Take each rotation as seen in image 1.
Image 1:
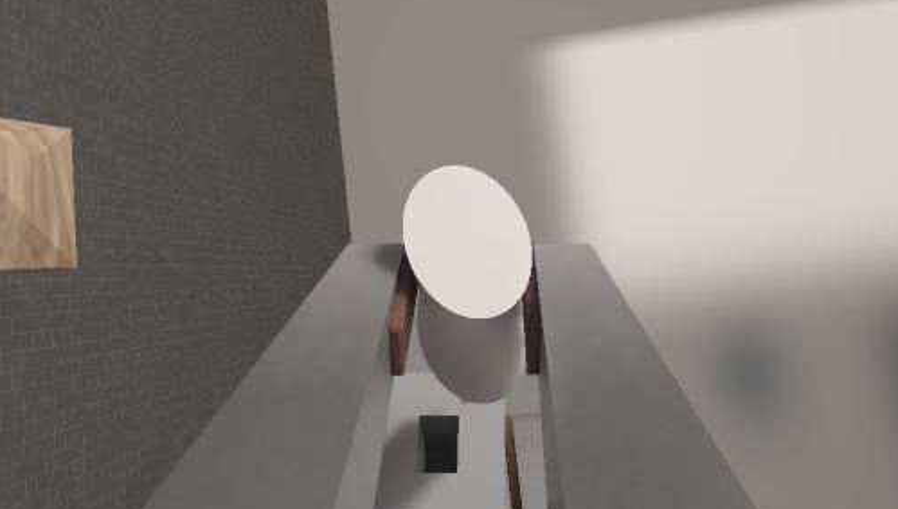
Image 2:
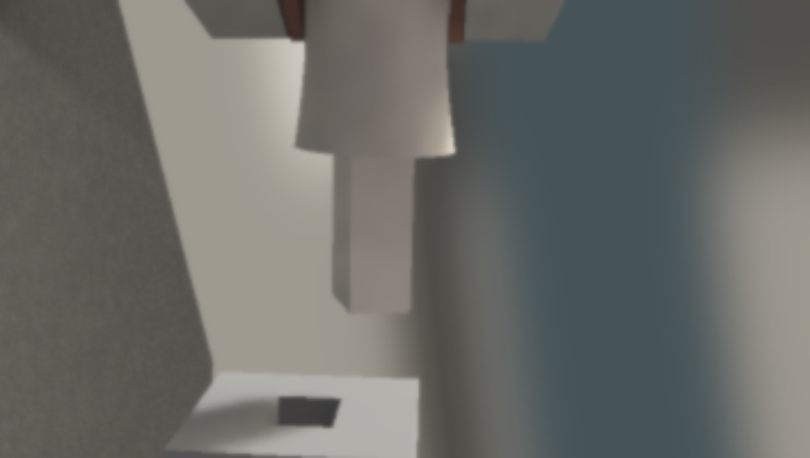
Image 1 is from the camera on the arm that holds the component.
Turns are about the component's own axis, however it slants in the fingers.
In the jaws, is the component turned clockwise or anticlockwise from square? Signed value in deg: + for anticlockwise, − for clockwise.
17.5
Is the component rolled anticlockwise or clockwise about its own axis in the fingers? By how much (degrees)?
Anticlockwise, 17.5 deg
